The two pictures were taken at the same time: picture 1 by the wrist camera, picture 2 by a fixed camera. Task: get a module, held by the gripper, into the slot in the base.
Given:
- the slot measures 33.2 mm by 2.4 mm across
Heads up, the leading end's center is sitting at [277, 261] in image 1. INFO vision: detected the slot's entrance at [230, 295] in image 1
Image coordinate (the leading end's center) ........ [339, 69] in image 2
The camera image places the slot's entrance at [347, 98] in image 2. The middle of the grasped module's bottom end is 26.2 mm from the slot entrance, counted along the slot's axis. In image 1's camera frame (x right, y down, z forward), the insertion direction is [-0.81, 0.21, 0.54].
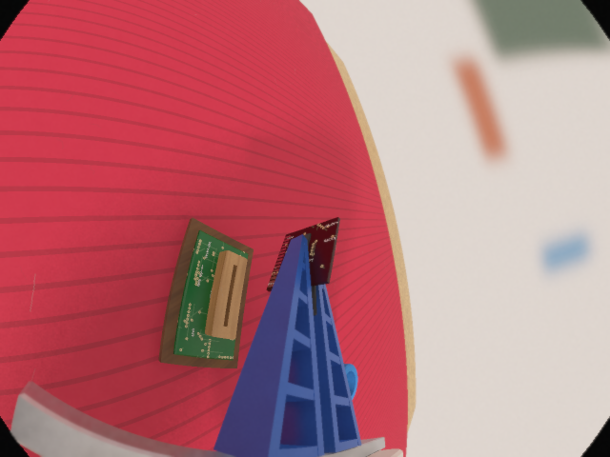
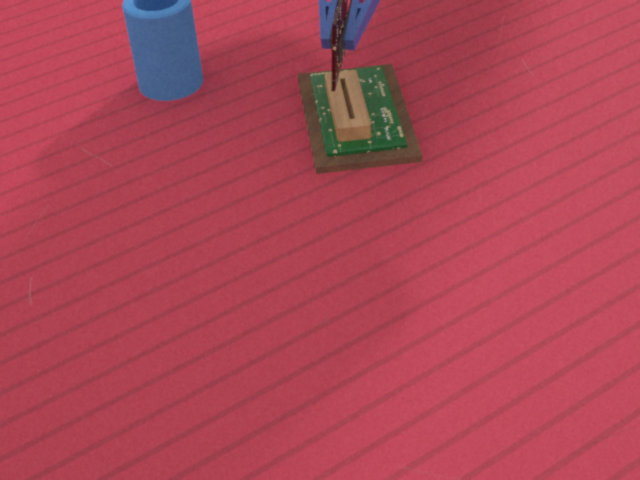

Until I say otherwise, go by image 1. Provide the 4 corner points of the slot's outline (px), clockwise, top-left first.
[233, 264], [237, 265], [227, 326], [223, 326]
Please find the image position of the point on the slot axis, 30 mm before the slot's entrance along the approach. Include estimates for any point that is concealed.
[271, 294]
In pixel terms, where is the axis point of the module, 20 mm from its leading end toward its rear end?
[311, 252]
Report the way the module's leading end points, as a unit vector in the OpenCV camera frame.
[-0.79, 0.27, 0.56]
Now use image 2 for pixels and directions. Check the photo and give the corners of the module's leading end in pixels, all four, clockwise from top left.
[342, 48], [346, 49], [335, 91], [331, 91]
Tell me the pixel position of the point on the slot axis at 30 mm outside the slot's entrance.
[344, 39]
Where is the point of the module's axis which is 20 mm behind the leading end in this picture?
[339, 28]
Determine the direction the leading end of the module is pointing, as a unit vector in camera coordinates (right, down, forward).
[-0.01, 0.73, 0.68]
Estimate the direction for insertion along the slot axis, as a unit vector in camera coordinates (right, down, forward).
[0.05, 0.75, 0.66]
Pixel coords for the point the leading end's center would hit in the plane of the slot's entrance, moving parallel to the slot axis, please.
[341, 121]
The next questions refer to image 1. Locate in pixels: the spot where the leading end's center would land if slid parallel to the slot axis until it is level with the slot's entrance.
[242, 266]
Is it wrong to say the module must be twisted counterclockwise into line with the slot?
No
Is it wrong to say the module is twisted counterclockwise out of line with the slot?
Yes
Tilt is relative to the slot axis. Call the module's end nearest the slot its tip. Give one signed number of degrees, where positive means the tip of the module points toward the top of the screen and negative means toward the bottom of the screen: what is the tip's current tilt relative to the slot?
-3
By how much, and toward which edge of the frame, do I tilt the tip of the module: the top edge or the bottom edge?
3° toward the top edge
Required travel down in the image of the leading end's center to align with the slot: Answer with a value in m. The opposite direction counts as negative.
0.015
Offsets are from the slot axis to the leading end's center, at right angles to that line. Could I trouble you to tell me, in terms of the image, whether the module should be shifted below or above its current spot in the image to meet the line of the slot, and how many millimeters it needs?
Below, 15 mm
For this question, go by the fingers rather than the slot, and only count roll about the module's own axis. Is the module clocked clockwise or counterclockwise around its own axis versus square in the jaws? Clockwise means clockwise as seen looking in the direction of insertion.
counterclockwise
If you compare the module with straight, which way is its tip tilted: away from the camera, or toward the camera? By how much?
Away from the camera, 2 degrees
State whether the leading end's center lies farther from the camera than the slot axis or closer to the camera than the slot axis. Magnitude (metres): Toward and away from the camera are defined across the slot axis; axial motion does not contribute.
0.011 m farther
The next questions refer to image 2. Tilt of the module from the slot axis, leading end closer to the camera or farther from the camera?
farther
